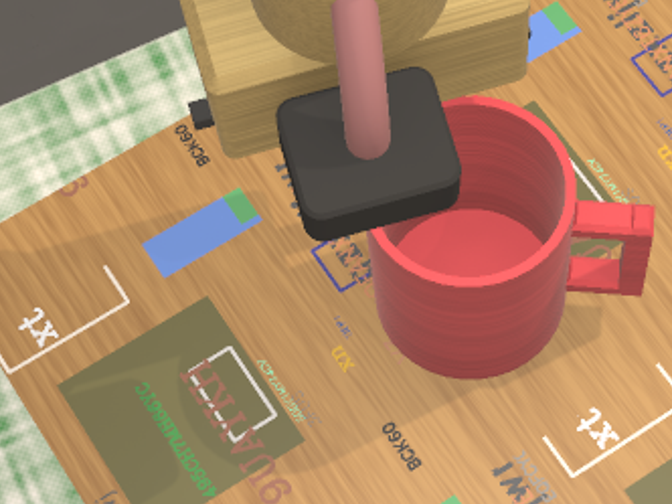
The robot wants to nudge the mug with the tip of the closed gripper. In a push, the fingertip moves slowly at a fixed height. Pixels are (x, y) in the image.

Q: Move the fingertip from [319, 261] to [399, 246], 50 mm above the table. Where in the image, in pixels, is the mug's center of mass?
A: [486, 251]

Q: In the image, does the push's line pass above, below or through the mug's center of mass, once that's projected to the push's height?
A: Through it

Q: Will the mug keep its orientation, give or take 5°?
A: Yes
